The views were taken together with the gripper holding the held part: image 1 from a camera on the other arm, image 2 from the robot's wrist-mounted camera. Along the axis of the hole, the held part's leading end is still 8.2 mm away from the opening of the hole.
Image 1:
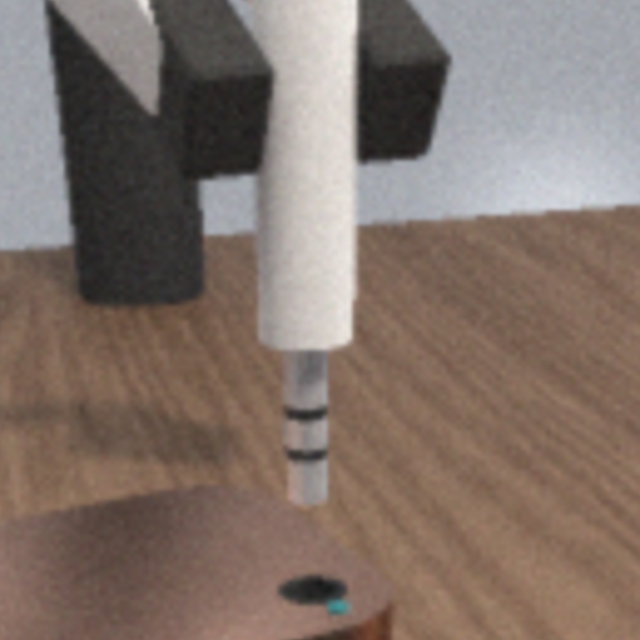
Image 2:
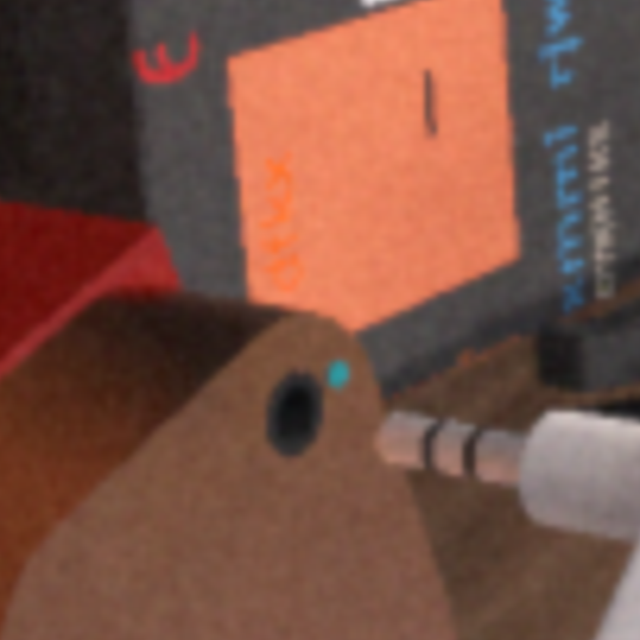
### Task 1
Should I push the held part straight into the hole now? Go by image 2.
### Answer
Yes. It's lined up and straight, so guide it straight in.
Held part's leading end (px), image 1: (307, 503)
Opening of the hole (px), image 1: (313, 590)
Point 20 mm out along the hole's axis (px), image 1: (310, 364)
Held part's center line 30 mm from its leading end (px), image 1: (304, 118)
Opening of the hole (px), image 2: (294, 413)
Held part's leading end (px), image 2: (388, 436)
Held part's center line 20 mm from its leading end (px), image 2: (627, 480)
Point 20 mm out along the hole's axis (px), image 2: (522, 458)
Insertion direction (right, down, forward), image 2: [-0.85, -0.12, 0.51]
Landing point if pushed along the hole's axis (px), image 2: (297, 418)
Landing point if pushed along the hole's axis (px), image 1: (308, 591)
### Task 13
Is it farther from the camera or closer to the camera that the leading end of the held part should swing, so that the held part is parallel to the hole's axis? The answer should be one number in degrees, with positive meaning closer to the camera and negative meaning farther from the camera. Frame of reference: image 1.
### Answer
0.5
